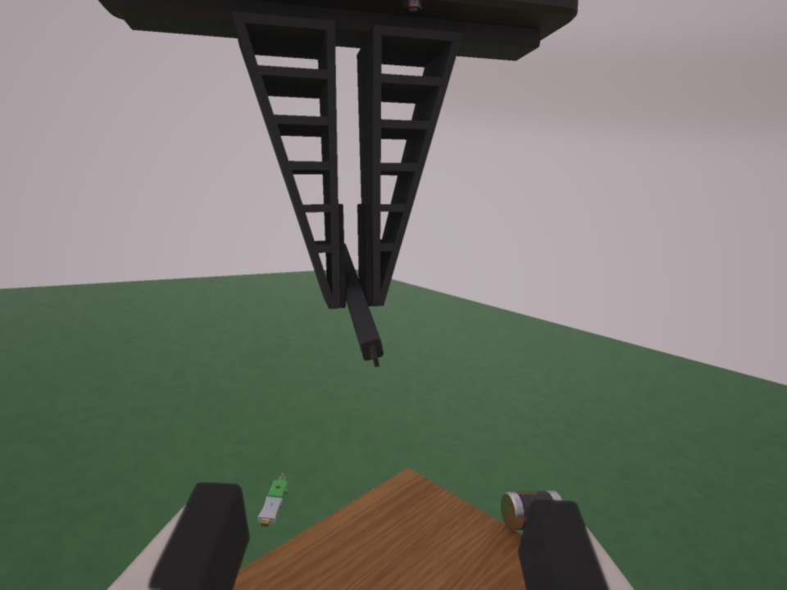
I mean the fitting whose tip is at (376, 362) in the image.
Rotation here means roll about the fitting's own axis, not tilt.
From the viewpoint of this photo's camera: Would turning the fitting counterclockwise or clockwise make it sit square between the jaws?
clockwise
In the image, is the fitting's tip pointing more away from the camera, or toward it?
toward
